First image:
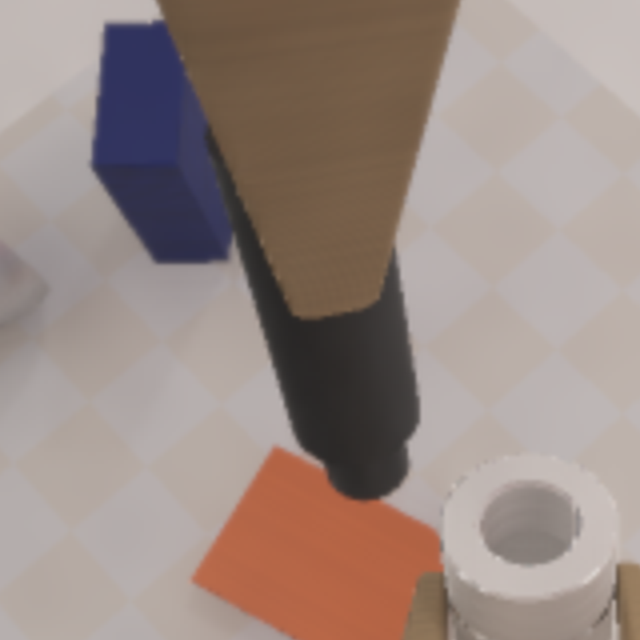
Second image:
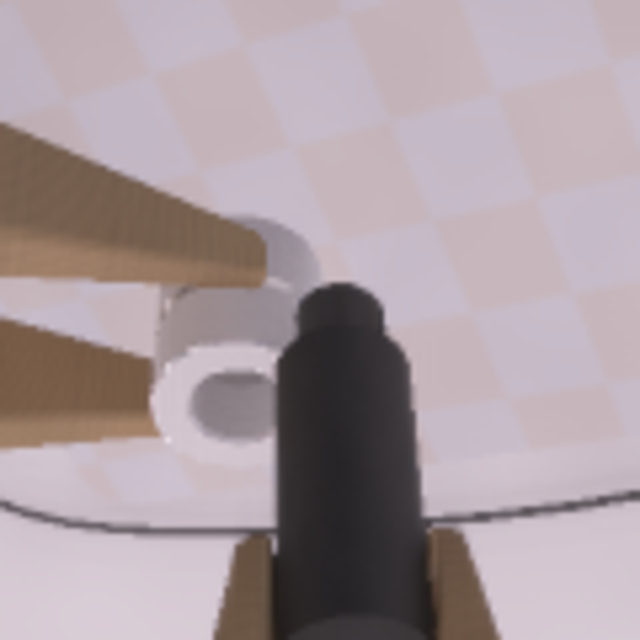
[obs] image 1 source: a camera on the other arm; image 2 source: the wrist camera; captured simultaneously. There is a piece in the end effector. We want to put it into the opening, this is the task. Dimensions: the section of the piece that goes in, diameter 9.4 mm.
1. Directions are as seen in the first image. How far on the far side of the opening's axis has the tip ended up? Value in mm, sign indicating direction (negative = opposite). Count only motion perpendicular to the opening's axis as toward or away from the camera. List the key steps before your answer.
The first image: tip at [368, 469], opening at [528, 522]
The second image: tip at [339, 315], opening at [238, 407]
Let g be the gap along the axis, d the offset away from the first image's camera, and s the offset to the right in the first image
s ≈ -16.7 mm
In the first image it looks 6.7 mm out along the axis: 0.58 g + 0.81 d + 0.09 s = 6.7
In the second image it looks 10.3 mm across the axis (right is positive): 1.0 d - 0.1 s = 10.3
Solving: g = 2.1 mm, d = 8.6 mm
Answer: +8.6
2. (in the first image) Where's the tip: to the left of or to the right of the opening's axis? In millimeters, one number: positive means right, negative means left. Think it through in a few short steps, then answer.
Tip at [368, 469], opening at [528, 522]
Gap along the axis ≈ 2.2 mm
Pushed straight in, it lands at [371, 481]
Its miss has a component of 149.8 px left
Scale that way ≈ 8.96 px/mm
Offset = 149.8 / 8.96 = 16.7 mm
Answer: -16.7
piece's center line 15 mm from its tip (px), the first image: [347, 378]
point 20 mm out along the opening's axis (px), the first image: [522, 401]
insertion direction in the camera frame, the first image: [0.05, 0.60, 0.80]
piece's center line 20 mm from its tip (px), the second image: [345, 452]
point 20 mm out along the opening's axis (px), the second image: [235, 542]
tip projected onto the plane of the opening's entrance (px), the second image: [338, 302]
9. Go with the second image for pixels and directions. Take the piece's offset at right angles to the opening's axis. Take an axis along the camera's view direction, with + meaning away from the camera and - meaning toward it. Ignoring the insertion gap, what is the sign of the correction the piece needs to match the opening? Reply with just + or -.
+
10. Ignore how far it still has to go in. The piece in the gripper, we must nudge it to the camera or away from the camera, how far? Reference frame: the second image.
Away from the camera, 15.3 mm.
